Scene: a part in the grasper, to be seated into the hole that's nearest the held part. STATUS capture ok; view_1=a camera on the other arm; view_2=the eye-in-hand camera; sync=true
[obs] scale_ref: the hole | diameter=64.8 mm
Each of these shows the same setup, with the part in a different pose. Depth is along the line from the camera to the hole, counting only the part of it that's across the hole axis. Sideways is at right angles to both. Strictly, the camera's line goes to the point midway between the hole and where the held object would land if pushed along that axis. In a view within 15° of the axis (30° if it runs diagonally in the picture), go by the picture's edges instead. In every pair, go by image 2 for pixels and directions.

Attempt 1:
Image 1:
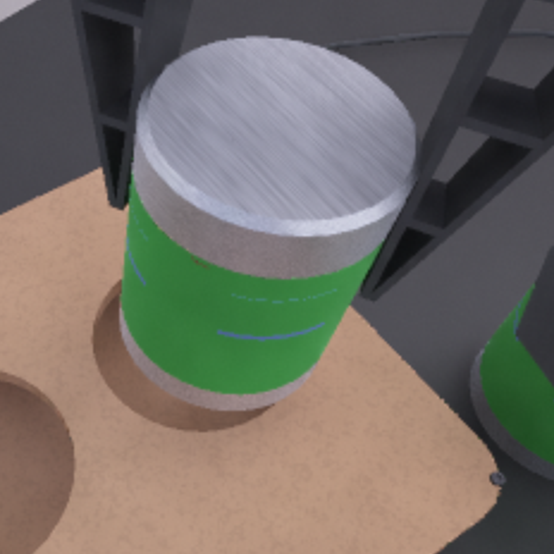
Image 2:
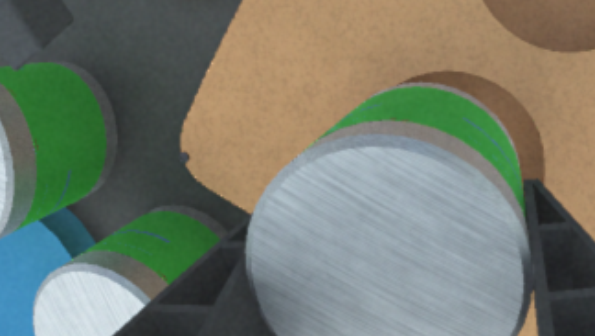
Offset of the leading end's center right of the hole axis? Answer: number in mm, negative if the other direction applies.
-7.2
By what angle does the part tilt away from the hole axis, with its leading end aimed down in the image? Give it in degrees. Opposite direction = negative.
-3
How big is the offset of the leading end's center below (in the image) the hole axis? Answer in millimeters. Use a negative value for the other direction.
-0.5
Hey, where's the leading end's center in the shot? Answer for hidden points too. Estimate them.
(424, 177)
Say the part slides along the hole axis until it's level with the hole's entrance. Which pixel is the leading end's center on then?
(426, 167)
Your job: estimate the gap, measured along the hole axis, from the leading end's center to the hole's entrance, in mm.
13.9

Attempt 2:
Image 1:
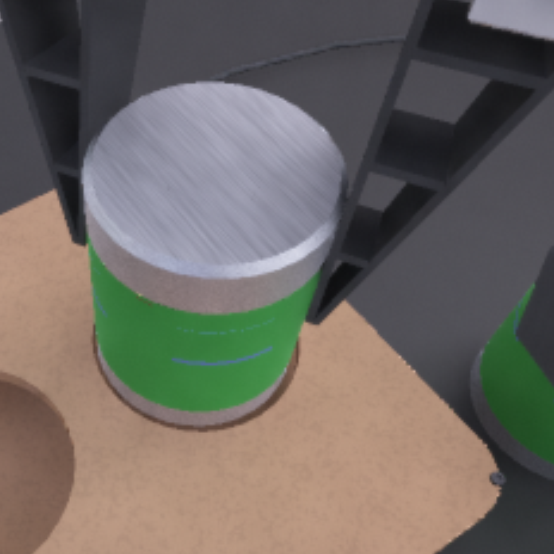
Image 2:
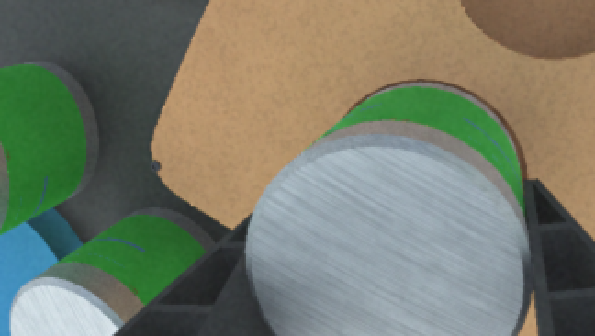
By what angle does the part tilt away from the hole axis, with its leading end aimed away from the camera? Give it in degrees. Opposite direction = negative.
0
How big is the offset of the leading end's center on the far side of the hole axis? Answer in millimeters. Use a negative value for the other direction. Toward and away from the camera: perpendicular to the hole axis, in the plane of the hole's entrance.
-1.8
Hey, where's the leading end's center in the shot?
(424, 177)
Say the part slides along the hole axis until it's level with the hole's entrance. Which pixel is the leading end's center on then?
(424, 176)
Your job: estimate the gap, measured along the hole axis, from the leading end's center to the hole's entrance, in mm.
0.2

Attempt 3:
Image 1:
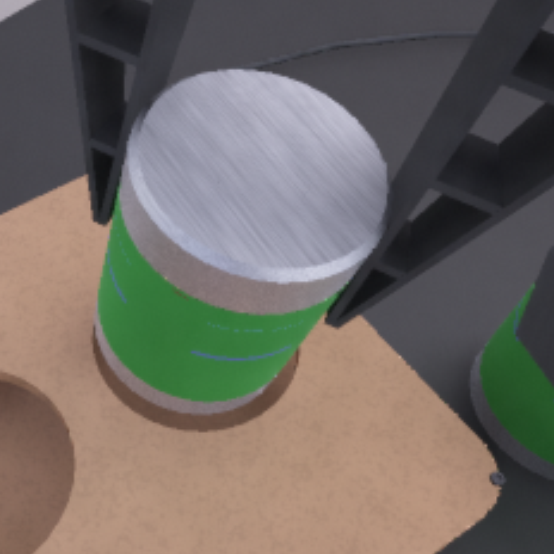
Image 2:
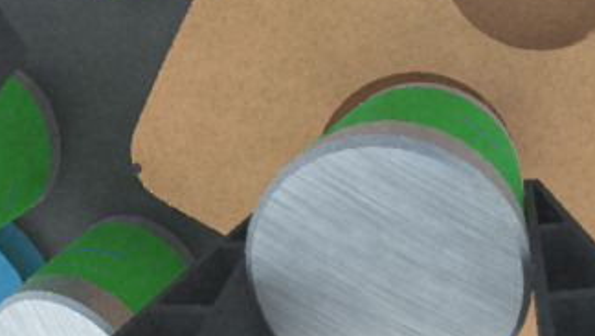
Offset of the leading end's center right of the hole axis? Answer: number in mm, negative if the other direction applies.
2.2
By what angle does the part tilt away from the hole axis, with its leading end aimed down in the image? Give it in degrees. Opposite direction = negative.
-1
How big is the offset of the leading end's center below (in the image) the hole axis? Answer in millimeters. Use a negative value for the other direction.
-0.1
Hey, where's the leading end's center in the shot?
(424, 177)
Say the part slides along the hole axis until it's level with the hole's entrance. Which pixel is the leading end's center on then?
(423, 173)
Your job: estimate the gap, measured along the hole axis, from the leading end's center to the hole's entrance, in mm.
4.6
